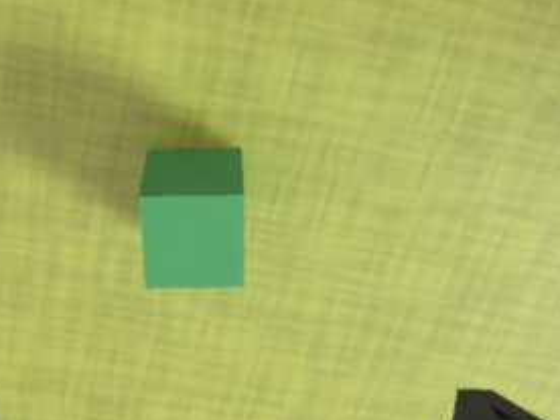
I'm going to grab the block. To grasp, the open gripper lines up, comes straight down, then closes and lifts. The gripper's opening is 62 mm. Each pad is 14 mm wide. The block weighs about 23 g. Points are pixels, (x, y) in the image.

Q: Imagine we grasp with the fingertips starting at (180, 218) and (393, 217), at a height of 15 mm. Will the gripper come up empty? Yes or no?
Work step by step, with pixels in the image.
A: Way in: a finger hits the block at (179, 266).
Answer: Yes
